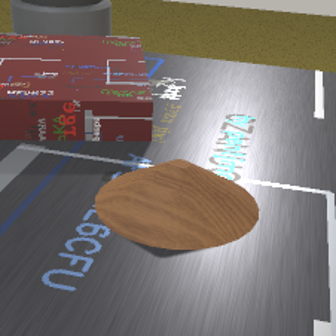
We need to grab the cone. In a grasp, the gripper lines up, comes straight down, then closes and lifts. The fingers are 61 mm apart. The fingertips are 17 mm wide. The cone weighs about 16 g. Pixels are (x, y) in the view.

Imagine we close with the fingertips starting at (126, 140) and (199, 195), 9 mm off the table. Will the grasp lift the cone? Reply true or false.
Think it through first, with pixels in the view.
Way in: a finger hits the cone at (194, 190).
Answer: false
